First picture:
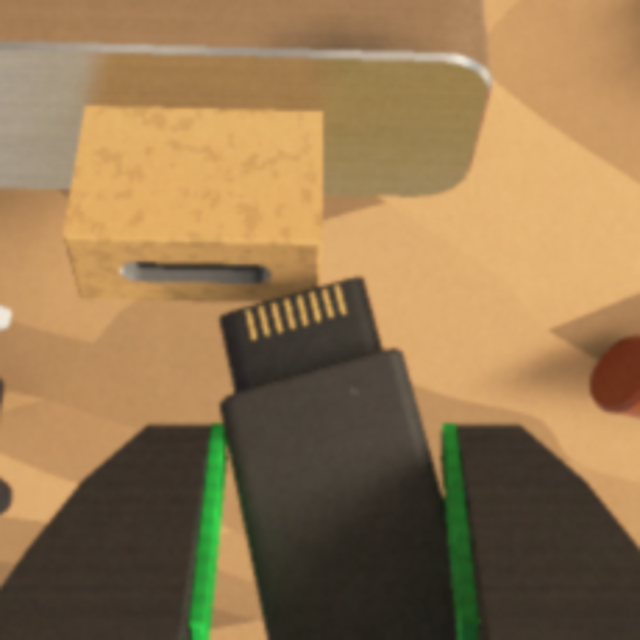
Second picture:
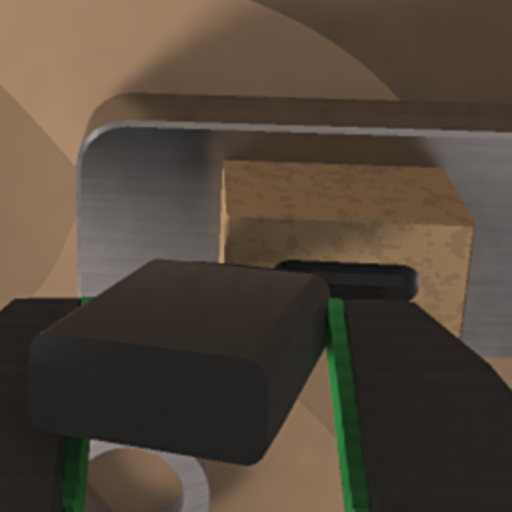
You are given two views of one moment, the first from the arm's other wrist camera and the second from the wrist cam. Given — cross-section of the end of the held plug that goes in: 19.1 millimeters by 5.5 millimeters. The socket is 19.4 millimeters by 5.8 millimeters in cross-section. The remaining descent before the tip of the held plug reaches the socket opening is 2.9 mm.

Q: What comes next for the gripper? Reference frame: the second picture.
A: Swing the held plug's back end 12.3° right and 17.7° away from the camera, pivoting on its tip. Turn it 2.6° clockwise, as seen from its back end. Shift the held plug 12 mm right and 3 mm away from the camera. Then guide it straight in.
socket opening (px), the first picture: [196, 273]
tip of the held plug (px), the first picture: [291, 297]
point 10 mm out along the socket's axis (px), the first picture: [189, 351]
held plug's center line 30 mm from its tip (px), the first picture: [355, 559]
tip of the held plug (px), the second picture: [251, 286]
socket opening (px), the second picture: [344, 281]
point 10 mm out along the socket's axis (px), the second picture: [355, 321]
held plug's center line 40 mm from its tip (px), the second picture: [157, 382]
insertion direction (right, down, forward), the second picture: [0.10, -0.31, 0.95]
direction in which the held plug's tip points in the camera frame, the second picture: [0.37, -0.05, 0.93]
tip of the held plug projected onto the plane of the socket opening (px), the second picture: [250, 275]
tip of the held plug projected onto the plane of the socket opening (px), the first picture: [292, 275]
